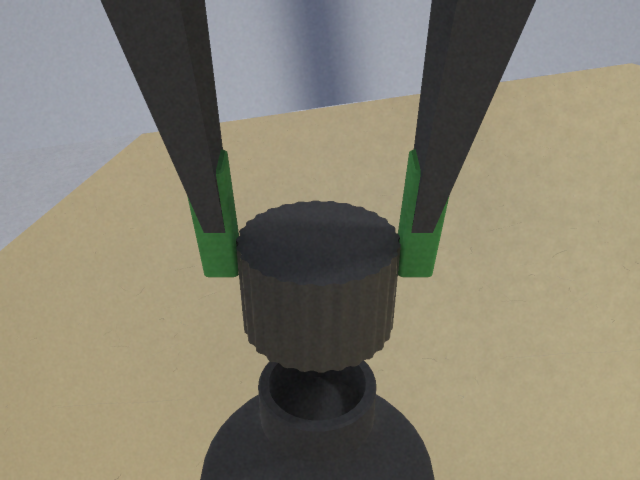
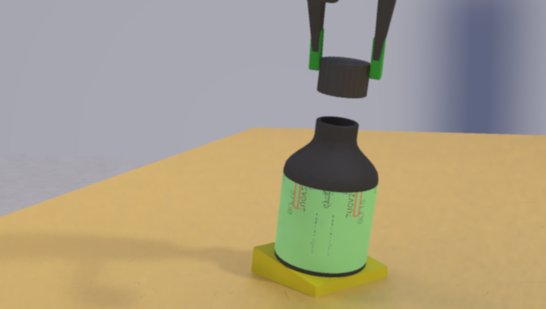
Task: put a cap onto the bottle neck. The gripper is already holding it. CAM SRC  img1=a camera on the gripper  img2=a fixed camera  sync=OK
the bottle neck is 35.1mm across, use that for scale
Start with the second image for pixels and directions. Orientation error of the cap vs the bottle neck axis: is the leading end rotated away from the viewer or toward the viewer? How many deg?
0°
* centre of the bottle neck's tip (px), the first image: (317, 381)
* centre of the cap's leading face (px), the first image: (318, 318)
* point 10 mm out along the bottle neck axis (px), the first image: (317, 356)
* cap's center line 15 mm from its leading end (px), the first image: (318, 273)
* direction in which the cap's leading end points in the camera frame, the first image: [0.00, 0.85, 0.53]
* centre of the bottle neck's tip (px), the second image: (337, 121)
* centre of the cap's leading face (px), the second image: (341, 92)
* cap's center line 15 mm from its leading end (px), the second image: (344, 74)
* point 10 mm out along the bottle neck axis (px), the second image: (339, 109)
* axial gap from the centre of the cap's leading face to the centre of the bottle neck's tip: 24 mm
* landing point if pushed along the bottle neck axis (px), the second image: (337, 121)
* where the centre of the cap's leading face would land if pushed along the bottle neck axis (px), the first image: (318, 381)
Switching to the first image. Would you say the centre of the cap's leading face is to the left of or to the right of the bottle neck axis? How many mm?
0 mm
